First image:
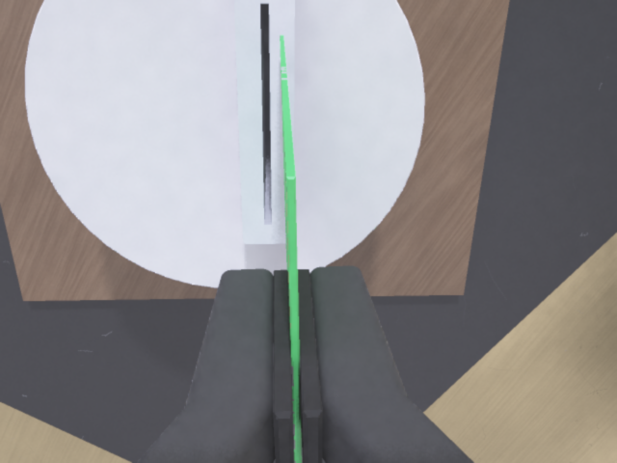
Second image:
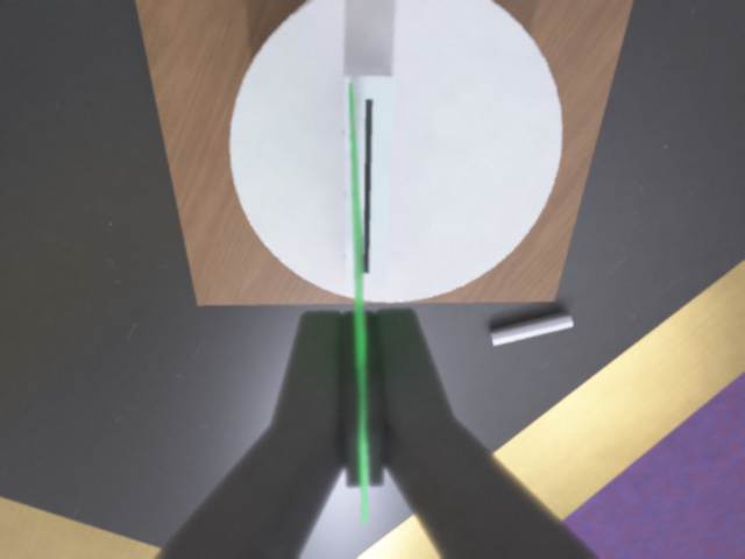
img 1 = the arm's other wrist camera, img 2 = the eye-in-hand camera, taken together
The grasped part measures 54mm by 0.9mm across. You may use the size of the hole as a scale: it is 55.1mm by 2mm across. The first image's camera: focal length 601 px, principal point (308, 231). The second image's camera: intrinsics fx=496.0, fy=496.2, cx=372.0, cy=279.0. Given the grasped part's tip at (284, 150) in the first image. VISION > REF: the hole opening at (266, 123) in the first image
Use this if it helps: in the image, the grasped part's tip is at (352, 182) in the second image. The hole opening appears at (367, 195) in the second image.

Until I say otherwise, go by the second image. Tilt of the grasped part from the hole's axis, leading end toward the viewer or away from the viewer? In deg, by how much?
0.0°

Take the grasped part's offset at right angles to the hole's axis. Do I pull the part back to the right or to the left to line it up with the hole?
right

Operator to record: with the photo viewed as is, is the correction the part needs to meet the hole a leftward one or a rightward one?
Rightward

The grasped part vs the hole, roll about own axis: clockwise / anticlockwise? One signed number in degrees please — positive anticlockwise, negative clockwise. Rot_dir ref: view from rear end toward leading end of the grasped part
1.5

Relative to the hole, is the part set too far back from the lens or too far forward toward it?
Too far forward toward the lens, 6 mm.

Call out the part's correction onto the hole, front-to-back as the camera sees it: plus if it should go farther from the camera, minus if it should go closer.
+6 mm
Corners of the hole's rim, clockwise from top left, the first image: (260, 5), (269, 5), (271, 223), (264, 223)
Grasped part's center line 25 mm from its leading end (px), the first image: (286, 190)
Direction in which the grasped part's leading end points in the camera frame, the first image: [-0.05, -0.45, 0.89]
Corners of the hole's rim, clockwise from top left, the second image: (365, 100), (372, 100), (369, 272), (363, 272)
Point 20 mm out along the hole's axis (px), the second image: (370, 224)
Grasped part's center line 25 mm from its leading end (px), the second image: (354, 220)
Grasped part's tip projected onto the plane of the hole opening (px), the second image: (352, 177)
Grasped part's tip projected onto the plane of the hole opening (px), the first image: (284, 144)

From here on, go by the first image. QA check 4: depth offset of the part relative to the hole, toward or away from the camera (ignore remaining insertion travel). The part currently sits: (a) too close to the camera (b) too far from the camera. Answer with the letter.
b

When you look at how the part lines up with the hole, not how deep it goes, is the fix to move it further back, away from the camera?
No
